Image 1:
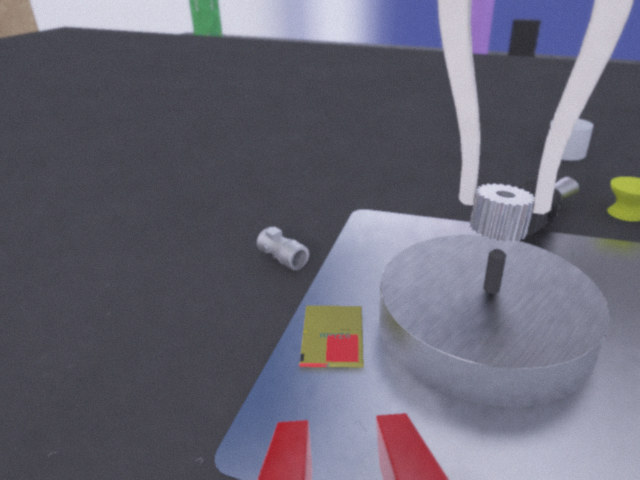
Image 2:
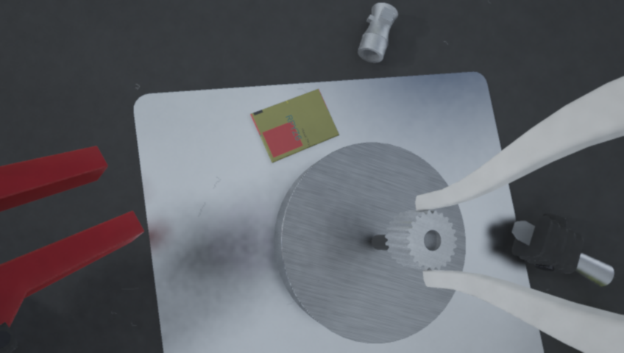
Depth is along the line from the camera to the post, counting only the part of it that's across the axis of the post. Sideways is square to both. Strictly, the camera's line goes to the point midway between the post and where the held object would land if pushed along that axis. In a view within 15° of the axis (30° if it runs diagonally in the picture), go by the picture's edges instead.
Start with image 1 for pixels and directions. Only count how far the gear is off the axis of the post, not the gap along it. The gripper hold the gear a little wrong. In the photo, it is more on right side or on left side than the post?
Left side
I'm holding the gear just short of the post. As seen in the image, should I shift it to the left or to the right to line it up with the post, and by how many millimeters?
To the right, 1.8 mm
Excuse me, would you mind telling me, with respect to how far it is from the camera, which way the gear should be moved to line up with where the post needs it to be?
Nearer the camera
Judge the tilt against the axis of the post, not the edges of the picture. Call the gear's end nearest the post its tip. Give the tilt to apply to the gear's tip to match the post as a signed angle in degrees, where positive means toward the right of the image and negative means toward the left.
+3.4°
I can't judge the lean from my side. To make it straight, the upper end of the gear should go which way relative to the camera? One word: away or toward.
toward
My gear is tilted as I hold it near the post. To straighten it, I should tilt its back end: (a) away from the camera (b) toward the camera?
b
